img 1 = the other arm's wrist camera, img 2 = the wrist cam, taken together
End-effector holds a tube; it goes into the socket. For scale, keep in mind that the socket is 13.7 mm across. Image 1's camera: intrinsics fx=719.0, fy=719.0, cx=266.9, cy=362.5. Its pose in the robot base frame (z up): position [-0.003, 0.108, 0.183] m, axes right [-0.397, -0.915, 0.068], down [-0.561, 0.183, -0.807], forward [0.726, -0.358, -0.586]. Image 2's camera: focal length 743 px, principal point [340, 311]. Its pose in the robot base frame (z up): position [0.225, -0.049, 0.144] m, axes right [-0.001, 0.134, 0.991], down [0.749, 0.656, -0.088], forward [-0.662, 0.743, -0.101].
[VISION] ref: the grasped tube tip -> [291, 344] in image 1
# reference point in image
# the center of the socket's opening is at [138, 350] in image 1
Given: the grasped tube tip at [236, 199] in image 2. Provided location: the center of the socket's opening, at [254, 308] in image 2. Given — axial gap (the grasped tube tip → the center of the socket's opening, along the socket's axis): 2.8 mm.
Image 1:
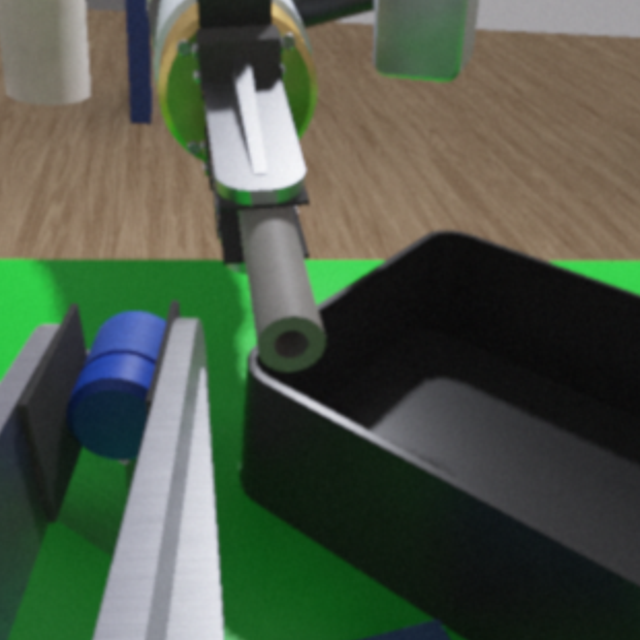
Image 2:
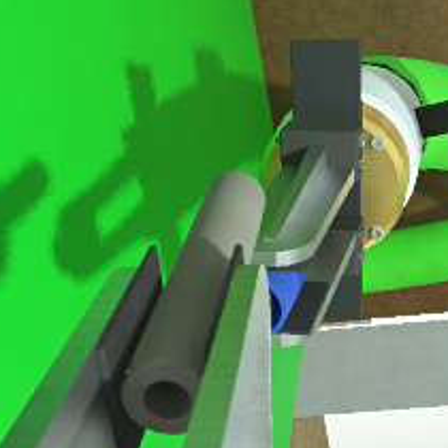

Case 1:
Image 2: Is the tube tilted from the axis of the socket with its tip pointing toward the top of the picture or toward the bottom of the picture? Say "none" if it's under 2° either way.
up
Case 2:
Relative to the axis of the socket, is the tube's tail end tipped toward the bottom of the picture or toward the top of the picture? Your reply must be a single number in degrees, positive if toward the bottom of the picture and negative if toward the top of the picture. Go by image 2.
+5
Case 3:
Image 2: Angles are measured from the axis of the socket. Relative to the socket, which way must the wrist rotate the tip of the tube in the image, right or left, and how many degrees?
Right, 8 degrees
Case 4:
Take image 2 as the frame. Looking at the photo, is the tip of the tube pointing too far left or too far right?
It's pointing too far left.
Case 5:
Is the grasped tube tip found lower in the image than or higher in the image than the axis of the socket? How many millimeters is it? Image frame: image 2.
higher, 28.5 mm
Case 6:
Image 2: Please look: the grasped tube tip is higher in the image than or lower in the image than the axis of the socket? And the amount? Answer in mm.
higher, 28.5 mm
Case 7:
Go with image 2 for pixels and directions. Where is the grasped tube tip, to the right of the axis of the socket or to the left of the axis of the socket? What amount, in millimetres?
left, 1.9 mm
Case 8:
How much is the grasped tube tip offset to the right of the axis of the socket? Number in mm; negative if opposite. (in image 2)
-1.9
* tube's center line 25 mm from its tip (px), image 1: [277, 275]
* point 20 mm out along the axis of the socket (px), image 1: [152, 303]
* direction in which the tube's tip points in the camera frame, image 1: [0.09, 0.62, -0.78]
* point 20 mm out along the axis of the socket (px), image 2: [231, 347]
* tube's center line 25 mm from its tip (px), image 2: [219, 247]
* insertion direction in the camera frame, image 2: [0.15, -0.43, 0.89]
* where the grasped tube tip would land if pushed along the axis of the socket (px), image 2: [239, 195]
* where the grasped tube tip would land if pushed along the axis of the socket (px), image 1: [291, 351]
